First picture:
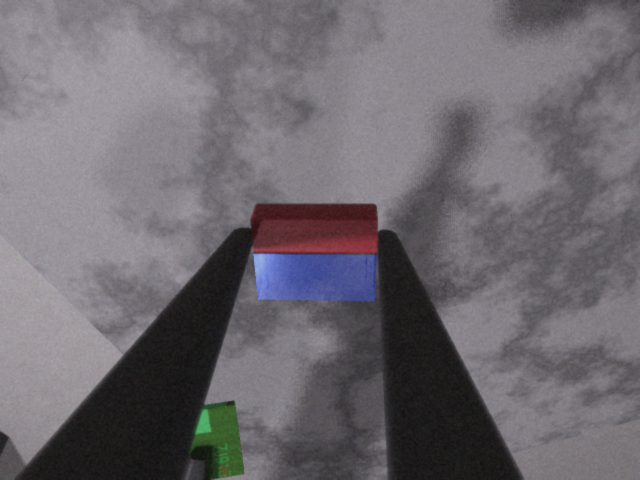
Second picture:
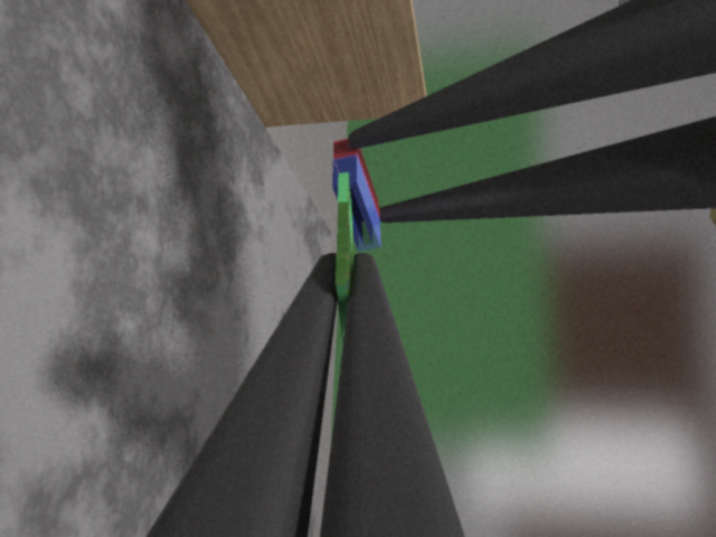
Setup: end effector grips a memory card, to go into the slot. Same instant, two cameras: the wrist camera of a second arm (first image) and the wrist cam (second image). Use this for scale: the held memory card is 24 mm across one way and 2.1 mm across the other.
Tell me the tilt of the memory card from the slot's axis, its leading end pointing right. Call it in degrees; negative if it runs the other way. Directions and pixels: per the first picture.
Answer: 0

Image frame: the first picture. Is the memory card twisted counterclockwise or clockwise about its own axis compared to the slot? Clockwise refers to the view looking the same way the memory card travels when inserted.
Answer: clockwise

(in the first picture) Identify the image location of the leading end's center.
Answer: (193,408)

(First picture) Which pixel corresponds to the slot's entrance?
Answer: (316,291)

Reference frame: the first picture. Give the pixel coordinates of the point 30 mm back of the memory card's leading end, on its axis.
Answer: (205,474)

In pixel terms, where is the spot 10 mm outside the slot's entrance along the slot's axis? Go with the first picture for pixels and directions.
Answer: (317,320)

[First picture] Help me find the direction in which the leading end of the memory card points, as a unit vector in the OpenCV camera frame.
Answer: [-0.01, -0.86, -0.51]

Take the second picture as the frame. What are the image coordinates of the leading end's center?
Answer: (347,213)

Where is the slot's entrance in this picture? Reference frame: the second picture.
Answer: (357,218)

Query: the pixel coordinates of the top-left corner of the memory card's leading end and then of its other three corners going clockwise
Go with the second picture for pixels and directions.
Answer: (338,172), (348,172), (354,249), (345,249)

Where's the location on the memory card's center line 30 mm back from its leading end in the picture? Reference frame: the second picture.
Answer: (345,316)

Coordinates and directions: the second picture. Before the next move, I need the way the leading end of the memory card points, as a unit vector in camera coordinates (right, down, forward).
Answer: [0.00, -0.74, 0.67]

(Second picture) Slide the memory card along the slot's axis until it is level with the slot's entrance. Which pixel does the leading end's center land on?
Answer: (347,121)

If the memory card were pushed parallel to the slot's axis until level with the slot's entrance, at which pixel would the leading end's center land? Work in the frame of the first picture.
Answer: (172,307)
